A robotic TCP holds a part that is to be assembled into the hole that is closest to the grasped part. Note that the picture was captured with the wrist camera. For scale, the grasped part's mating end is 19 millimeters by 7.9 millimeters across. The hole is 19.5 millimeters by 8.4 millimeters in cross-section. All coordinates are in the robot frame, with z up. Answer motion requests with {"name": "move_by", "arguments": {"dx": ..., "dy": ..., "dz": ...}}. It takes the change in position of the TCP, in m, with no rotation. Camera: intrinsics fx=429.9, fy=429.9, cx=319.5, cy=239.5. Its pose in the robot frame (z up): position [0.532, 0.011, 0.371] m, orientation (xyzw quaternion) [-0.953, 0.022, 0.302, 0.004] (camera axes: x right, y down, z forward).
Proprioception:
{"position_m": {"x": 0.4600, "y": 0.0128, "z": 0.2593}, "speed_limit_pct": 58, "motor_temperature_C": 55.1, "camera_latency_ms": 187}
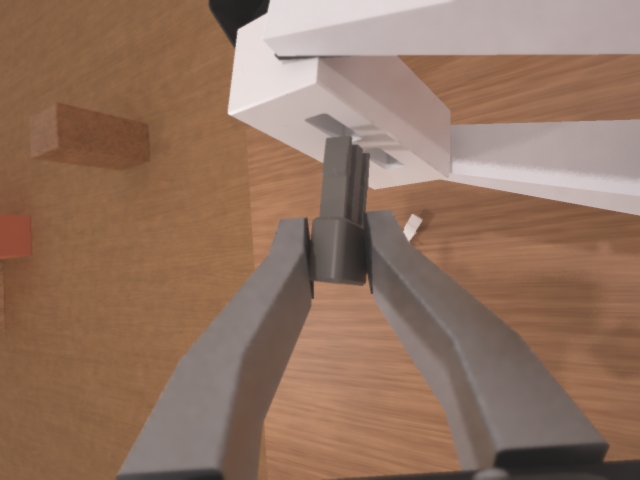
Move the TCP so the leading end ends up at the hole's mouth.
{"name": "move_by", "arguments": {"dx": -0.0006, "dy": 0.0041, "dz": 0.0067}}
